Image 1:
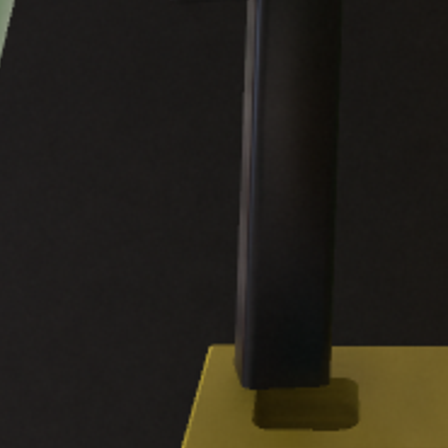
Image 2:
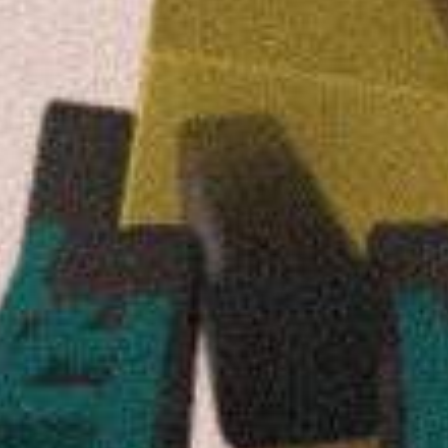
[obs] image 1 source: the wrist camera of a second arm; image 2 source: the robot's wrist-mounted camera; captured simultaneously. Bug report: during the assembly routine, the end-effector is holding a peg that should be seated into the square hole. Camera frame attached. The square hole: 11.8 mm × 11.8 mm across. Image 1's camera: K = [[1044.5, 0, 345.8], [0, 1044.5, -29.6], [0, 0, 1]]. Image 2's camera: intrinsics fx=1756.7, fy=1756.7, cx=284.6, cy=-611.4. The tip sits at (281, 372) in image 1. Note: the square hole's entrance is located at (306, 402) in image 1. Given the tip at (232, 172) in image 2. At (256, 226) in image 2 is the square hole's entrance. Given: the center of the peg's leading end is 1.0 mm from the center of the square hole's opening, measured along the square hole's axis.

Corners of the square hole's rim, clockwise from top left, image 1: (258, 376), (358, 377), (359, 430), (250, 430)
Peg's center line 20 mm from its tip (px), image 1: (287, 201)
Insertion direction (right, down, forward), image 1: [-0.01, 1.00, 0.10]
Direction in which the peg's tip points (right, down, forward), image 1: [-0.03, 1.00, -0.04]
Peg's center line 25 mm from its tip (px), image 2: (251, 226)
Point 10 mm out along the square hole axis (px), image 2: (260, 266)
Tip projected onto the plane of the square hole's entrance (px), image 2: (231, 169)
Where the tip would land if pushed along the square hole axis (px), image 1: (281, 381)
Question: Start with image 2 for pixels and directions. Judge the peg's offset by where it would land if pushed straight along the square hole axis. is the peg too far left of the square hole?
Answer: yes
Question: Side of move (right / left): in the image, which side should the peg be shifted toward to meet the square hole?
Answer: Right
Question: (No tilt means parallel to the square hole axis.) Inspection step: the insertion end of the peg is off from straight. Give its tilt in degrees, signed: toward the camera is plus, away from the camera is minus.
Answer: -7.5°
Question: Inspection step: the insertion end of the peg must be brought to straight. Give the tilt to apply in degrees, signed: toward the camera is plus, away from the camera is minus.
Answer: 7.5°
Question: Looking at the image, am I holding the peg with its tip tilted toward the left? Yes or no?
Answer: Yes
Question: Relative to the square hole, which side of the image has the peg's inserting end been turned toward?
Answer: Left
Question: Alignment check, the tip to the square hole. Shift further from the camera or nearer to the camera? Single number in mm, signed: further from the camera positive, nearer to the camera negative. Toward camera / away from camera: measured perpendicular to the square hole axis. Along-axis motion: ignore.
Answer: 5
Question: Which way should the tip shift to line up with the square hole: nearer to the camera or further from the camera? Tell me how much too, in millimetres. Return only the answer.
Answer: Further, 5 mm
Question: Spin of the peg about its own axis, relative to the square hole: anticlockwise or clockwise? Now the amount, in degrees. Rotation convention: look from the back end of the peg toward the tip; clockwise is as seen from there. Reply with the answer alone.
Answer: Anticlockwise, 12.0°
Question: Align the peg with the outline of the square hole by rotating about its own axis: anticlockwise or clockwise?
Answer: Clockwise
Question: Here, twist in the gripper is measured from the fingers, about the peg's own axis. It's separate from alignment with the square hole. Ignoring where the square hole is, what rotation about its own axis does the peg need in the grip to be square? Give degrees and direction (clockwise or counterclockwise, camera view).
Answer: 3.2° clockwise
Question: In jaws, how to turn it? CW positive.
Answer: +3.2°
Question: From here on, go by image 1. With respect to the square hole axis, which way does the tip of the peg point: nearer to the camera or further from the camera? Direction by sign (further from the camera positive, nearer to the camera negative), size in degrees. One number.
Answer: -8.0
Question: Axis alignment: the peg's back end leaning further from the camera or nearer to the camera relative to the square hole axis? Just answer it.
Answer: Further
